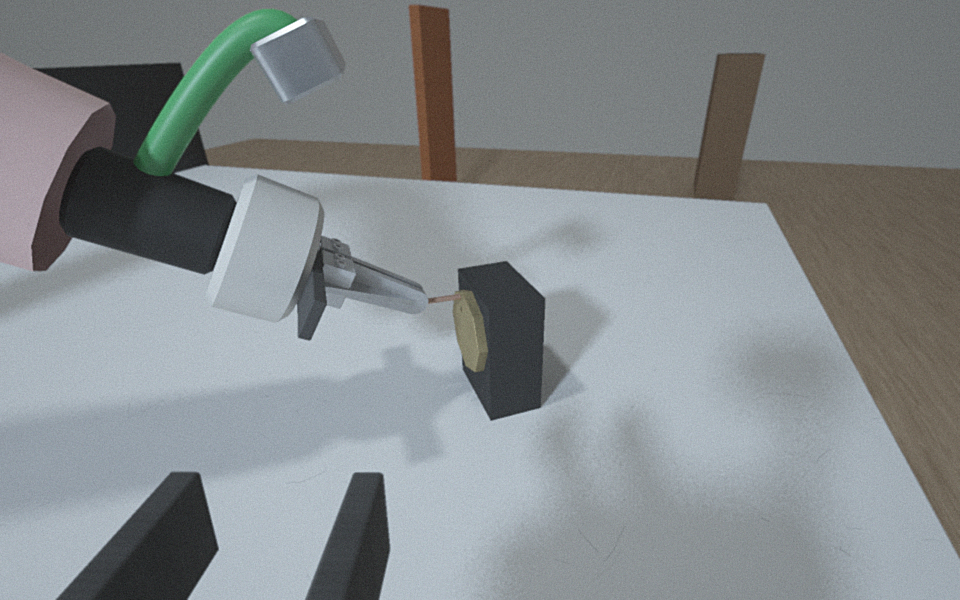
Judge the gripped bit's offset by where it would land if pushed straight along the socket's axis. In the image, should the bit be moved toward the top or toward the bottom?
Bottom
